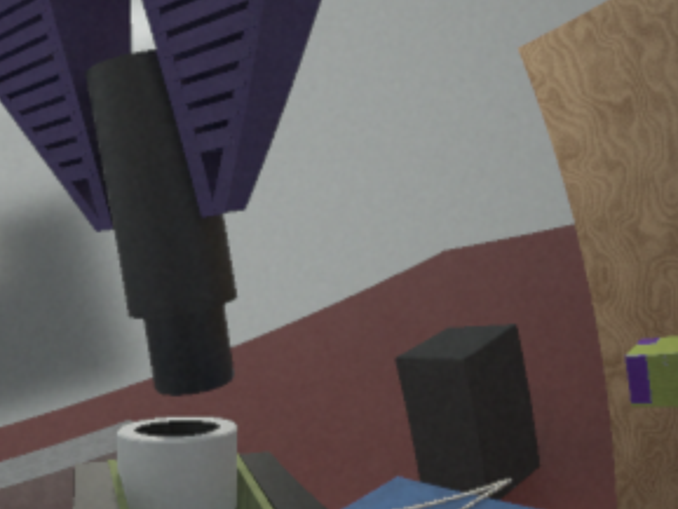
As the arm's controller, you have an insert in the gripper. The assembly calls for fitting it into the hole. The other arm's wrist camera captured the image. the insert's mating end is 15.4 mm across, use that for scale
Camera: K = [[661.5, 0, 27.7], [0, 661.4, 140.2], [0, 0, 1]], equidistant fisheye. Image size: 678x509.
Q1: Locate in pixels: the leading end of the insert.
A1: (194, 383)

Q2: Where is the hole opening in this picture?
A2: (177, 428)

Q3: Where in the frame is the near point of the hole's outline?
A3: (176, 436)

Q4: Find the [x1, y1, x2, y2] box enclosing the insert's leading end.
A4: [156, 372, 232, 395]

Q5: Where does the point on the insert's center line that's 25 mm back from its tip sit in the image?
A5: (174, 255)

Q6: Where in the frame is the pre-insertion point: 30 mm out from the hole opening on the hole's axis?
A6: (173, 276)

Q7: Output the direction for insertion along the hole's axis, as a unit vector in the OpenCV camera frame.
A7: [0.02, 0.97, -0.23]

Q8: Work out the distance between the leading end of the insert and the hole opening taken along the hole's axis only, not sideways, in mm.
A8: 9.1

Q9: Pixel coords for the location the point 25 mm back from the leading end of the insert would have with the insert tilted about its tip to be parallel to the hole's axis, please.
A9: (190, 253)

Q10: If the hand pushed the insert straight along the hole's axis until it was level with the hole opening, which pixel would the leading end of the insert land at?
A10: (195, 430)

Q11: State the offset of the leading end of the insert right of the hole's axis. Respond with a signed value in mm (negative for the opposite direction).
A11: 3.5

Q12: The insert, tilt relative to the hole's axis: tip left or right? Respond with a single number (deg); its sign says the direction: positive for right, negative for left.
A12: 7

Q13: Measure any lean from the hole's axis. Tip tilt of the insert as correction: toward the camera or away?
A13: As correction, the tip should be tilted 7° toward the camera.

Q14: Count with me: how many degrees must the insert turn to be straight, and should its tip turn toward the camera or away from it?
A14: 7 degrees, toward the camera.

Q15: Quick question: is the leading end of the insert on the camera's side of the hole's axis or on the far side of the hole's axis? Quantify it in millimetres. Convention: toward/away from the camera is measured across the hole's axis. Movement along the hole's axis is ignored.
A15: Hard to tell from this view: probably between 8.0 mm to the camera's side and 3.0 mm to the far side. I'd look again from closer, or from another side.
